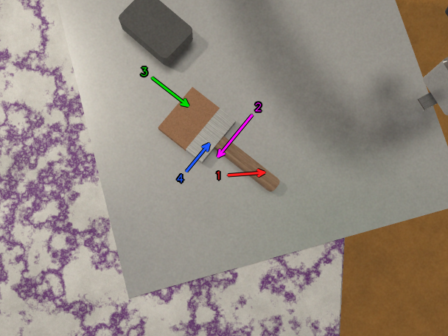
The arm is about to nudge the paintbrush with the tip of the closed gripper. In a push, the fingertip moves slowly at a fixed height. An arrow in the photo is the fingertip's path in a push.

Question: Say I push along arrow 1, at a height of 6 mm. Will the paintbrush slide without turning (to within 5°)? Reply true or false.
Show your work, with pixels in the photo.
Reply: The push goes from (228, 175) to (264, 172).
In the photo, it goes mostly right.
The center of mass is at (212, 137).
The push's line passes below the center of mass.
Pushing right, below the center of mass, turns it counterclockwise.
Answer: false
